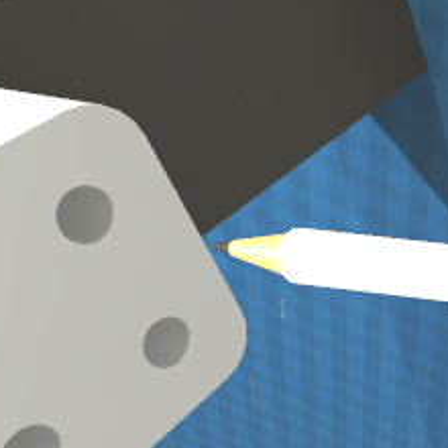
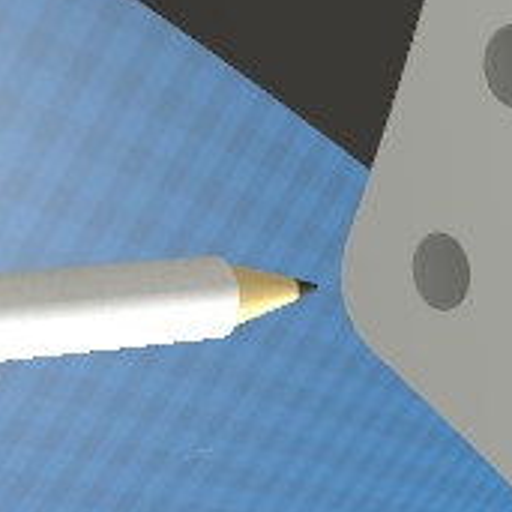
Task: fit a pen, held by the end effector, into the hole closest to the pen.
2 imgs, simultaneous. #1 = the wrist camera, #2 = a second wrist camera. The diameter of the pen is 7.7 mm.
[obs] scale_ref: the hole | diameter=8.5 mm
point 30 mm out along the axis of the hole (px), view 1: (261, 248)
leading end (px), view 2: (315, 287)
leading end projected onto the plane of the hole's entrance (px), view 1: (90, 222)
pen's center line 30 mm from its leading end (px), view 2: (69, 309)

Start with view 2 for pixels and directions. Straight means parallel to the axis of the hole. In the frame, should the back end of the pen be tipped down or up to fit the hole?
down

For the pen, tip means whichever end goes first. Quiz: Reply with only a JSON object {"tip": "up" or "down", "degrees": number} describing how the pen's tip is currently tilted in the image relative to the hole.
{"tip": "down", "degrees": 4}

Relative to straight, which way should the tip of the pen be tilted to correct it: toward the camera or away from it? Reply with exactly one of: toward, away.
away

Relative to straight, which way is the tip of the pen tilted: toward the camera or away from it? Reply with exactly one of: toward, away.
toward

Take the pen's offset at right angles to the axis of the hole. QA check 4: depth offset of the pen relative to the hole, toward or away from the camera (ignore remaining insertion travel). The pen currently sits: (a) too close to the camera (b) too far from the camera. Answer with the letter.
a

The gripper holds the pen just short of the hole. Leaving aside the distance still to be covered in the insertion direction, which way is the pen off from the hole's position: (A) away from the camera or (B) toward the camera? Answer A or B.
B
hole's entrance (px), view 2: (440, 271)
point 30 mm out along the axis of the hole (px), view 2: (253, 307)
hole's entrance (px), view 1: (86, 215)

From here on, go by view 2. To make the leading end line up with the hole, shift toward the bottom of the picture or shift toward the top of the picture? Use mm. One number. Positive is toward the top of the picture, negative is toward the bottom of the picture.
-0.8

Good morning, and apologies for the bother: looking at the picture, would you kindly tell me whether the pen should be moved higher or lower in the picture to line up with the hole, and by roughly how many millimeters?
Lower, by 0.8 mm
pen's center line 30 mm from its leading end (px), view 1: (412, 268)
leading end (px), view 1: (213, 245)
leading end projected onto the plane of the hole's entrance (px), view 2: (444, 263)
